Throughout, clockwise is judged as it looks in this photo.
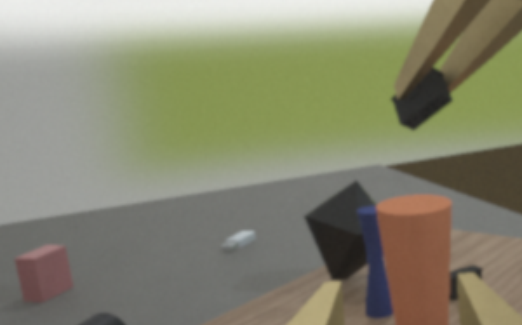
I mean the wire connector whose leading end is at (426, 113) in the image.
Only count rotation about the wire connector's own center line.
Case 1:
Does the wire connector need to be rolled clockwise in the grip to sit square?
no
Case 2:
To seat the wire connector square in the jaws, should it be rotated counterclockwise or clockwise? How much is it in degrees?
counterclockwise, 18°
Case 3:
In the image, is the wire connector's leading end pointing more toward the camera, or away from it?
toward
